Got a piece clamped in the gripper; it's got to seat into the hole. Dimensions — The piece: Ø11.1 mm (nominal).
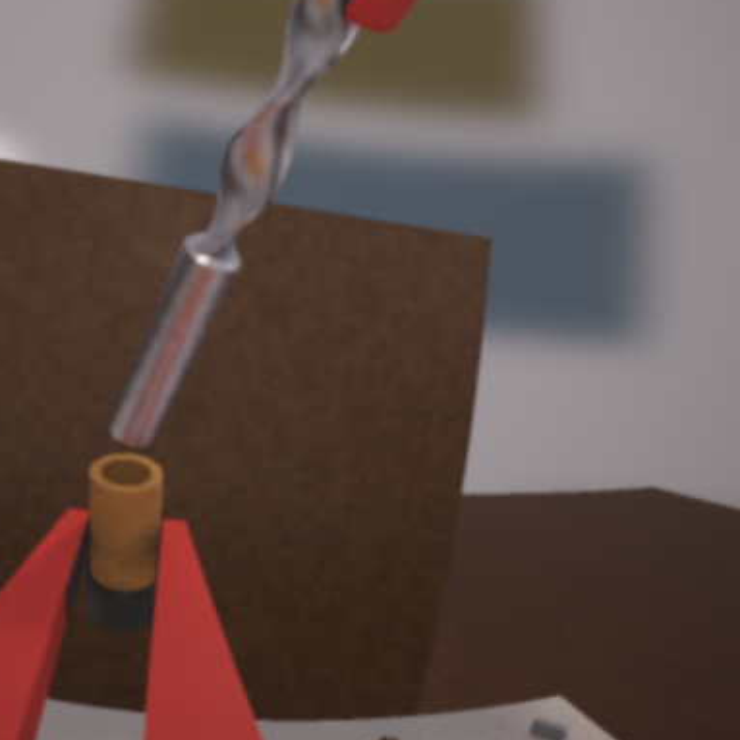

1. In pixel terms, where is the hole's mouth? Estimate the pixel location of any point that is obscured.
[126, 472]
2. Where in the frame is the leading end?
[129, 430]
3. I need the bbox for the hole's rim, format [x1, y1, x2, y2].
[100, 459, 151, 486]
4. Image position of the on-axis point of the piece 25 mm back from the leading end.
[166, 350]
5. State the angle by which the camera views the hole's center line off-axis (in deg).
57
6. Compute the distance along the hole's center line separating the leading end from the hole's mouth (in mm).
9.2
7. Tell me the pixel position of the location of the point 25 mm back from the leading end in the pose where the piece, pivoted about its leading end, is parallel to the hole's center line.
[135, 325]
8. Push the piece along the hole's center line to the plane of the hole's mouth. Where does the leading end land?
[128, 465]
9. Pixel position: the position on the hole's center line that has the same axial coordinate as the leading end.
[127, 437]
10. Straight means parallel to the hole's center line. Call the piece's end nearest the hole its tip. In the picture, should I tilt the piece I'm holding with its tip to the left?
No
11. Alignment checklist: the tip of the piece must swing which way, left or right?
right
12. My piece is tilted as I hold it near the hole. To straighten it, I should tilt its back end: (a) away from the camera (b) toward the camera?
a
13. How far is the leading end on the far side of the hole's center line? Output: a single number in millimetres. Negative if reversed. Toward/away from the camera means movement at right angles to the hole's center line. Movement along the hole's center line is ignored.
2.9
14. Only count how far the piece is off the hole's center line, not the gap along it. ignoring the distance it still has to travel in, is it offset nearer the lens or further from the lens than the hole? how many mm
further from the lens, 2.9 mm
